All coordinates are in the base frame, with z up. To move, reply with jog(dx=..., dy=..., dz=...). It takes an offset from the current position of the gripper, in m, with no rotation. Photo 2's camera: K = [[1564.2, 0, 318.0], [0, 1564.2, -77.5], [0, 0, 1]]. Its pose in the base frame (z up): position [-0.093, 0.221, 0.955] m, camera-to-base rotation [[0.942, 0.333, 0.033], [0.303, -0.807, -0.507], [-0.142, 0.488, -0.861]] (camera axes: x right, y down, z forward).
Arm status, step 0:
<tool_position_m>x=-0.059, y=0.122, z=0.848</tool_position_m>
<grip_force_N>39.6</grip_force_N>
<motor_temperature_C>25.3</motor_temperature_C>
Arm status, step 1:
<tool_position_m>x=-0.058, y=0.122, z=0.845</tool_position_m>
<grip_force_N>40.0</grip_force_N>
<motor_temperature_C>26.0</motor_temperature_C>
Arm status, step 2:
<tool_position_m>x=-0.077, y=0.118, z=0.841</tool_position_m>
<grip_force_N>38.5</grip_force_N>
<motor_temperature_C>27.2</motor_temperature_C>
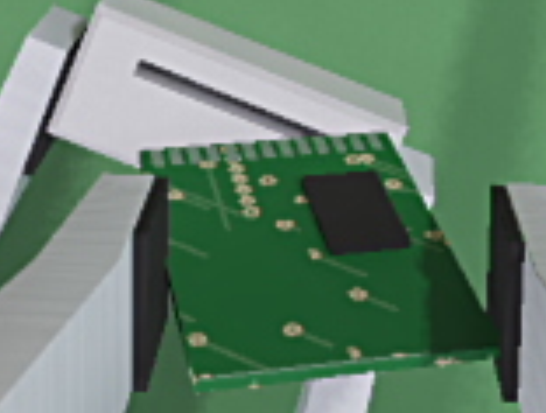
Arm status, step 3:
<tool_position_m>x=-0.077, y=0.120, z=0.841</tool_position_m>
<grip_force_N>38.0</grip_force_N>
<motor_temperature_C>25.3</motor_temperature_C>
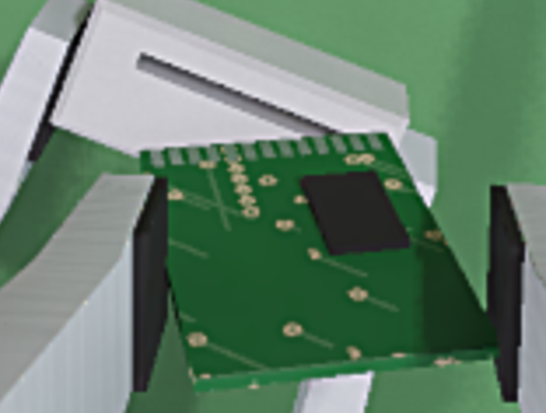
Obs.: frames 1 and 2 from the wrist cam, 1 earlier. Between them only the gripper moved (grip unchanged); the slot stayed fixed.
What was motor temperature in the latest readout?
25.3 C
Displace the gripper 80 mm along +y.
jog(dx=0.000, dy=0.080, dz=0.000)
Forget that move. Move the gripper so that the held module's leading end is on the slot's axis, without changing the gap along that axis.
jog(dx=-0.003, dy=0.001, dz=0.000)
